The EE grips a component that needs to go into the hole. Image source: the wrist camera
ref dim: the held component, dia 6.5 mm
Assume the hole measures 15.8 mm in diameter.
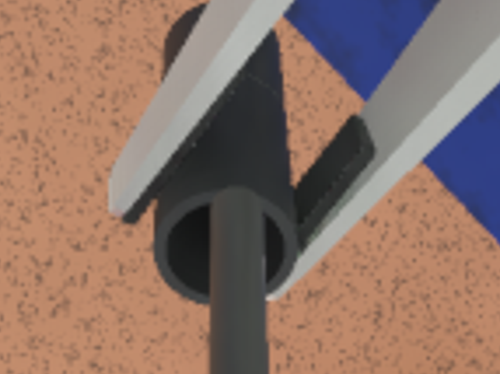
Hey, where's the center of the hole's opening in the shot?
(225, 250)

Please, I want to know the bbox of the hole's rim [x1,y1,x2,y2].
[165, 201, 285, 297]

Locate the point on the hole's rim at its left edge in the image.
(165, 252)

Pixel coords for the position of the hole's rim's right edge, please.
(285, 249)

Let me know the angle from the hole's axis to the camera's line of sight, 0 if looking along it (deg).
36°

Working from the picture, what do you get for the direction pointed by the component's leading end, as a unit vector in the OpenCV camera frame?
[0.04, -0.61, 0.79]

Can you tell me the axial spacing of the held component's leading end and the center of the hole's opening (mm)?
4 mm

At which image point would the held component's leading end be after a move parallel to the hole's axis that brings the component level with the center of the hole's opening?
(236, 190)

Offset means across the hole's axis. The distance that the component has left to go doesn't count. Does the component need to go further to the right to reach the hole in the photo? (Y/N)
N

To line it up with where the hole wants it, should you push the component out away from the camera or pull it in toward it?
Push out

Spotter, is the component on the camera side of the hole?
Yes
